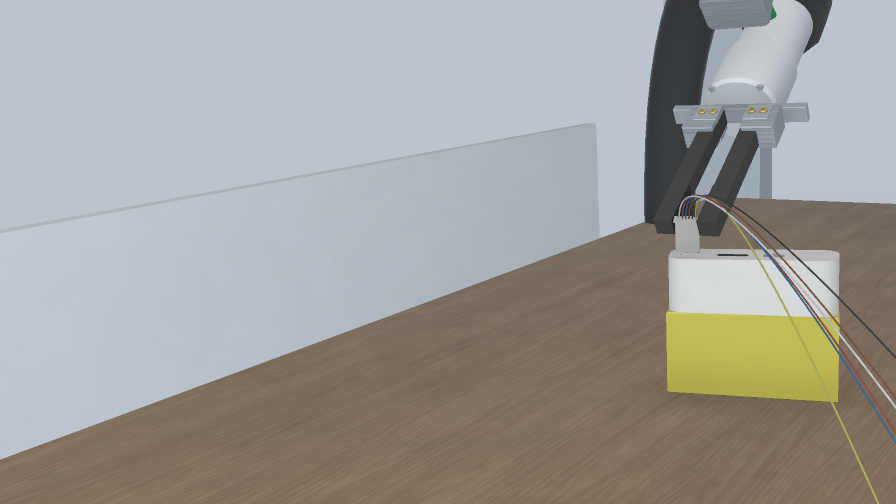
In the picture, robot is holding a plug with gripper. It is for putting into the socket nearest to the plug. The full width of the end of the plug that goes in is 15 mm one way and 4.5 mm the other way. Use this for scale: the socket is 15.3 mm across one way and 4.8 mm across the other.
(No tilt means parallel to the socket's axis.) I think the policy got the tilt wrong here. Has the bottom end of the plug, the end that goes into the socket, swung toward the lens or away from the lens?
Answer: away

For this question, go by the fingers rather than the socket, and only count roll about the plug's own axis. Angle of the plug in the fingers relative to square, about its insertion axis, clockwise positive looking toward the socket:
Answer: -13°

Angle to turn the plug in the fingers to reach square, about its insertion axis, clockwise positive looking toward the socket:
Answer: +13°

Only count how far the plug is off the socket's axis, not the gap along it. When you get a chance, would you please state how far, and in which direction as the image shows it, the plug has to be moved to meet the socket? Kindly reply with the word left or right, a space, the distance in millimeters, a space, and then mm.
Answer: right 2.8 mm
